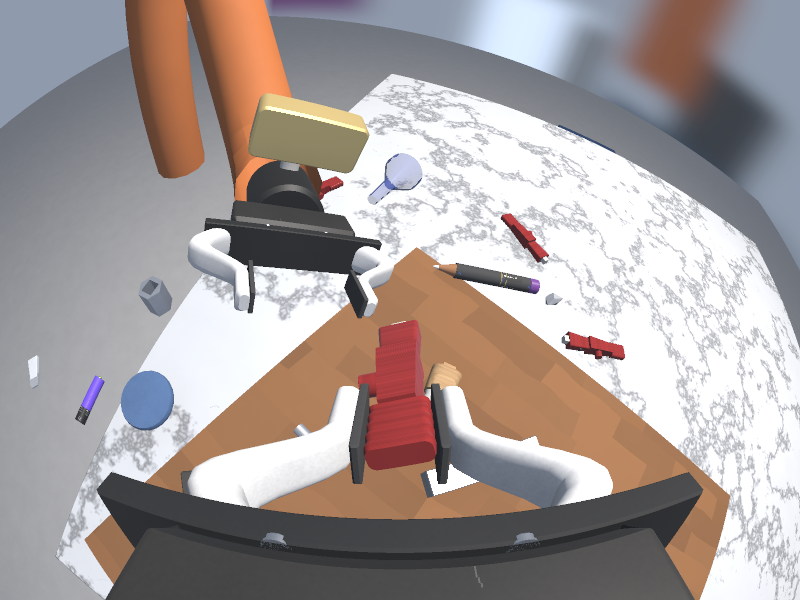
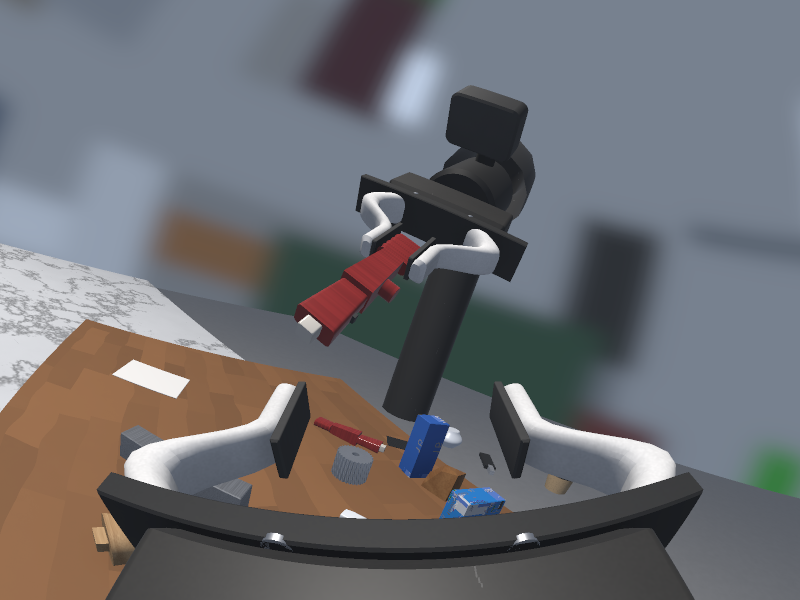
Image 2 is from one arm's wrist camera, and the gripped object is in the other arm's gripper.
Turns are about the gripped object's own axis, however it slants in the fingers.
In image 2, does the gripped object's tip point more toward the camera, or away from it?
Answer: Toward
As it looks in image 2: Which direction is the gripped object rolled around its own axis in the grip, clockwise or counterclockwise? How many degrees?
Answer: Clockwise, 13°
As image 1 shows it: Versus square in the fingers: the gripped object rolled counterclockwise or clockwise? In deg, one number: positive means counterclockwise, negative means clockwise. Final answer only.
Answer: +13
